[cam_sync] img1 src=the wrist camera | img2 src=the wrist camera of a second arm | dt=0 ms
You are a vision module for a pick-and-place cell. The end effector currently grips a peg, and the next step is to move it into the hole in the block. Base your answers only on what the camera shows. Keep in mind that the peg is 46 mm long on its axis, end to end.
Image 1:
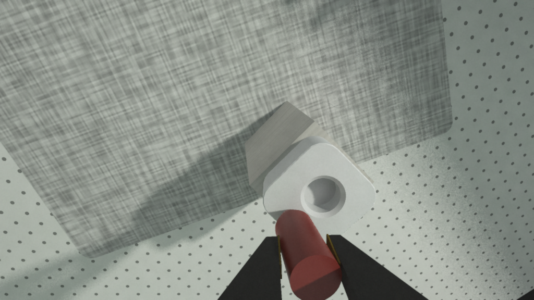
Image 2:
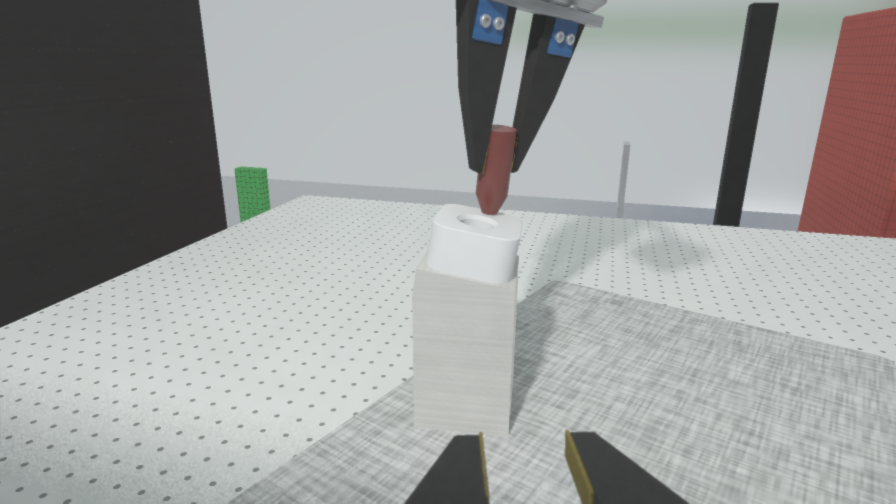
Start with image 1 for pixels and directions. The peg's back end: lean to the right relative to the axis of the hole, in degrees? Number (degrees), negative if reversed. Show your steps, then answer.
Tip at (289, 217)
30 mm back along its center line: (304, 251)
If it were straight, that would be at (295, 252)
The difference has a component of 8.2 px to the right
At about 2.59 px/mm, that's 8.2 / 2.59 = 3.2 mm
Its back end leans asin(3.2 / 30) = 6° that way, so its tip points to the left
Final answer: 6
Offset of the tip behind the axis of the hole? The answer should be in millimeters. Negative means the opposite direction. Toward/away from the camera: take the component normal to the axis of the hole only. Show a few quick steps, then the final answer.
Image 1: tip at (289, 217), hole at (323, 197)
Image 2: tip at (489, 212), hole at (477, 221)
Let g be the gap along the axis, d the offset away from image 1's camera, and s the offset to the right in image 1
s ≈ -18.8 mm
In image 1 it looks 1.4 mm out along the axis: 0.41 g + 0.9 d + 0.15 s = 1.4
In image 2 it looks 5.9 mm out along the axis: 0.96 g + 0.14 d - 0.25 s = 5.9
Solving: g = 0.6 mm, d = 4.4 mm
Final answer: 4.4
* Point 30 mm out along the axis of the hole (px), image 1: (339, 226)
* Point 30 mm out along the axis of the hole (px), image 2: (488, 164)
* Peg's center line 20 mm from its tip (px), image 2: (493, 177)
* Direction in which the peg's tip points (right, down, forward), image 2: [-0.08, 0.91, 0.41]
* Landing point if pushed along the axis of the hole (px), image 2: (489, 213)
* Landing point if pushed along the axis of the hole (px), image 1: (289, 217)
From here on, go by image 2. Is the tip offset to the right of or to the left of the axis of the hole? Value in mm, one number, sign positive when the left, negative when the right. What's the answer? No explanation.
-5.1
